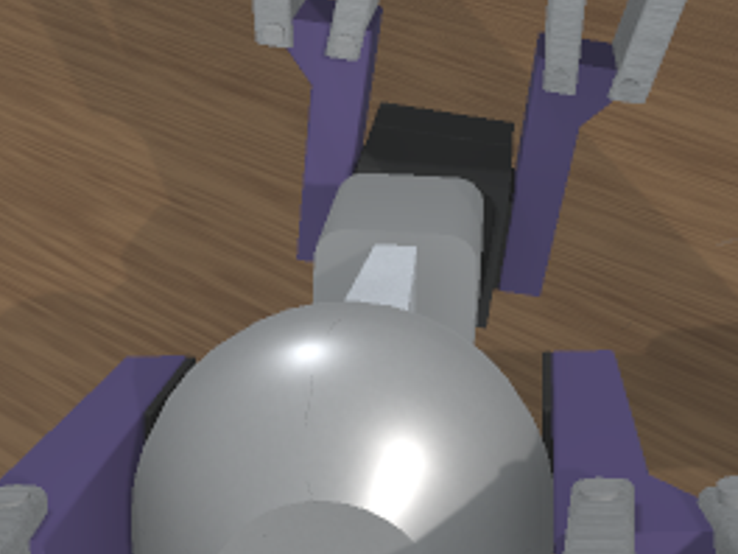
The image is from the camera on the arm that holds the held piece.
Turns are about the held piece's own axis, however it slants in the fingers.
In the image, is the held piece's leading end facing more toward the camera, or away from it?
Away
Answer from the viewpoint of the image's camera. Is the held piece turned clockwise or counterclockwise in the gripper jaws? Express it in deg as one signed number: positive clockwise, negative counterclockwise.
4
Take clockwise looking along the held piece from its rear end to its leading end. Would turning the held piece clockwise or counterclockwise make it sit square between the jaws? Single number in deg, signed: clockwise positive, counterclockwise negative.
-4
